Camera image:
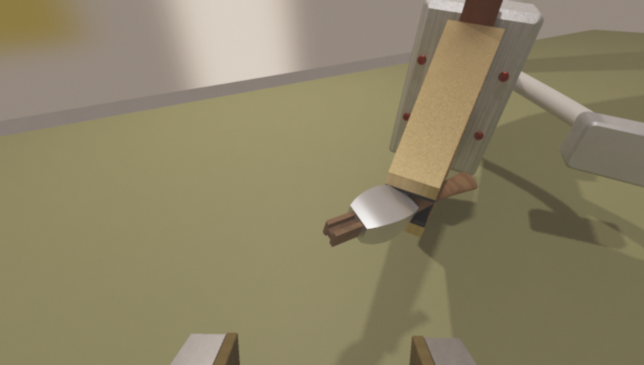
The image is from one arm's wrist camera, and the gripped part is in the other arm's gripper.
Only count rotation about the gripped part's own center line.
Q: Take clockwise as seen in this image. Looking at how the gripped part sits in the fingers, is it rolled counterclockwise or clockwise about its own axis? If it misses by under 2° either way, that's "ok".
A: clockwise
